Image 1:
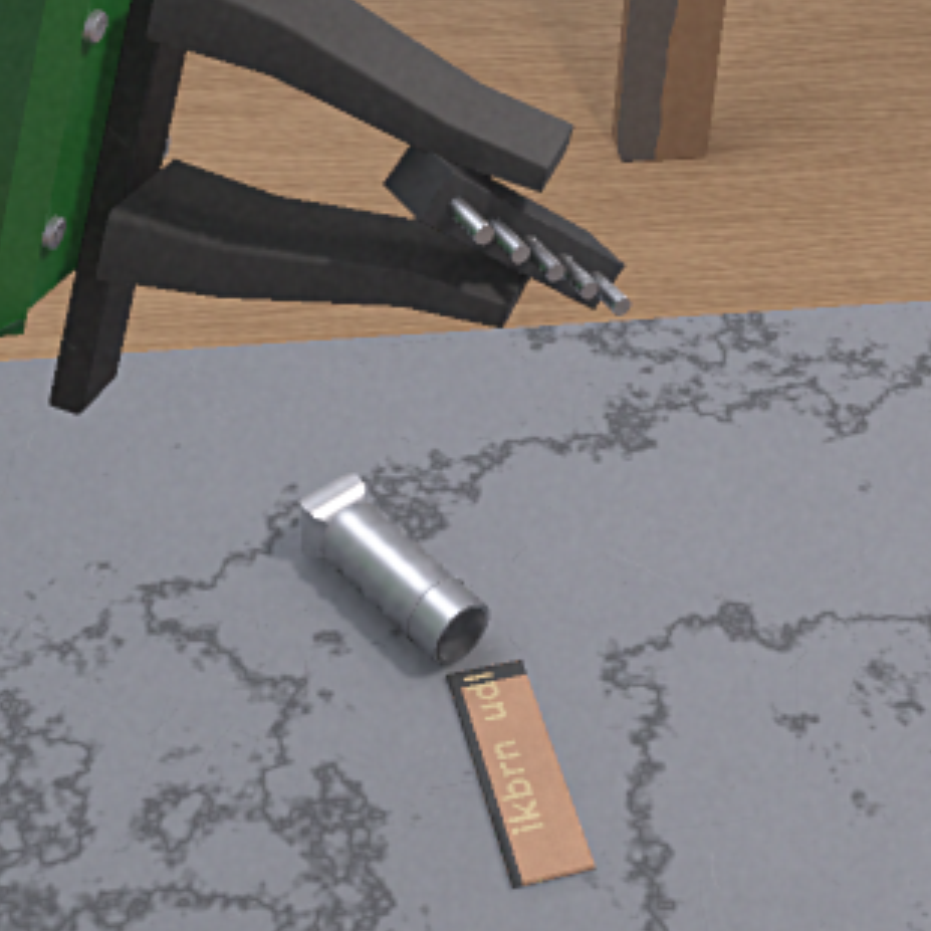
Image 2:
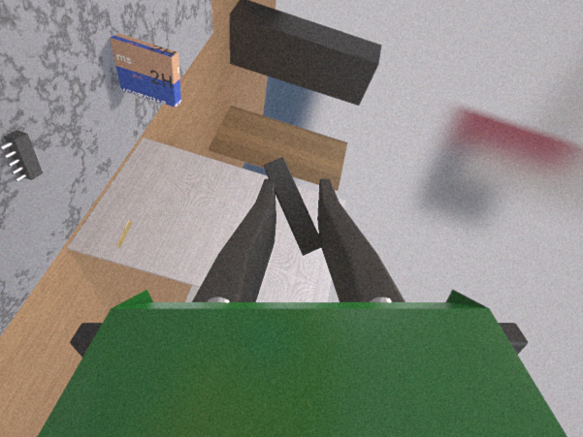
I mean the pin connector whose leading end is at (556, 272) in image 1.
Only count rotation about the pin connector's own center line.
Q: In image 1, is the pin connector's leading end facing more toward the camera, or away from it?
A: Toward
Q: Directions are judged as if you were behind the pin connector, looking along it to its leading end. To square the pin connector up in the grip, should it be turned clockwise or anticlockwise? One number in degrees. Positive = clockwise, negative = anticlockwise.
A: 24
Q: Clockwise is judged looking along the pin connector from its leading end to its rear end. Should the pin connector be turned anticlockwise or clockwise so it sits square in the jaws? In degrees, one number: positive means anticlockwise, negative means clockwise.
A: 24
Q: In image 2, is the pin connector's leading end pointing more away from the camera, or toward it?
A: Away
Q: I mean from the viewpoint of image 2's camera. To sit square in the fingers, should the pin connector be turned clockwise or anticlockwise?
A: Clockwise
